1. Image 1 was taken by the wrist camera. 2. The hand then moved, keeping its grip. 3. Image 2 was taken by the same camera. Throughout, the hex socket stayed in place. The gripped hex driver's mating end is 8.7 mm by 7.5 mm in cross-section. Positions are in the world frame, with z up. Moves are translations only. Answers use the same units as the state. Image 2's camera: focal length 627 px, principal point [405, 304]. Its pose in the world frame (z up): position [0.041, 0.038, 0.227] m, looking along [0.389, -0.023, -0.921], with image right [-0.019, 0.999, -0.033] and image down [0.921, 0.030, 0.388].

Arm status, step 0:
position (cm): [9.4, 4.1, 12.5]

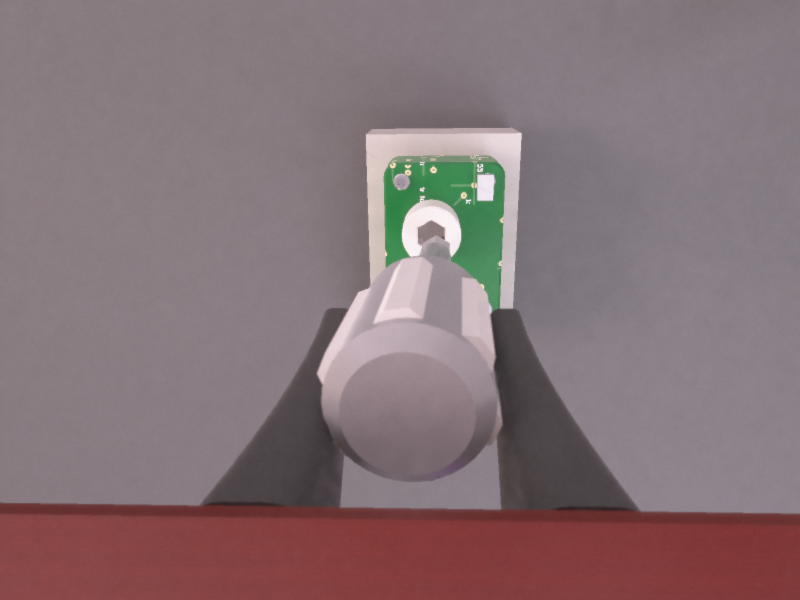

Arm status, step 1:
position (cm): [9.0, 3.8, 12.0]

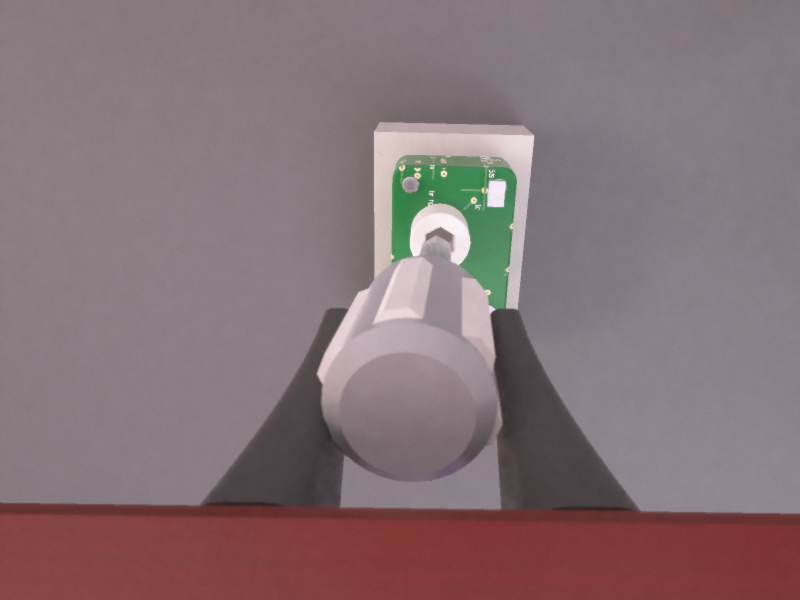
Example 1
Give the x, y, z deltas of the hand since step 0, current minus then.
[-0.4, -0.3, -0.5]
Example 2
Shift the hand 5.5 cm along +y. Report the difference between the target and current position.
[0.0, 5.5, 0.0]
